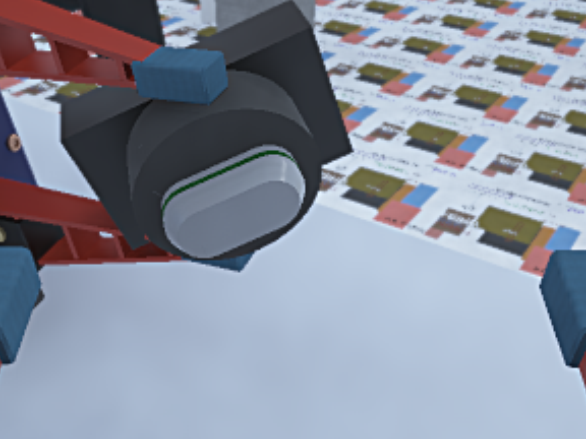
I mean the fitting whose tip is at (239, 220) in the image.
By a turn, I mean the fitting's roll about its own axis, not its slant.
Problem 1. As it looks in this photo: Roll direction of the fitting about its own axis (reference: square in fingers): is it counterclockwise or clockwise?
Counterclockwise
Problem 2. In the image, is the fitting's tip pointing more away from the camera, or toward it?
Toward
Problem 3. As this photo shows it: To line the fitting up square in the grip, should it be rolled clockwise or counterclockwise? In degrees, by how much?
Clockwise, 14 deg
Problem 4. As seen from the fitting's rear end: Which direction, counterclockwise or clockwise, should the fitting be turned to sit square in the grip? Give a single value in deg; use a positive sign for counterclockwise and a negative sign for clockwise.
14
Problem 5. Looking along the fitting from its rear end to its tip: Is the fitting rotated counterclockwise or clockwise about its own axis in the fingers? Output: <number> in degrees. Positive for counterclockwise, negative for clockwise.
-14
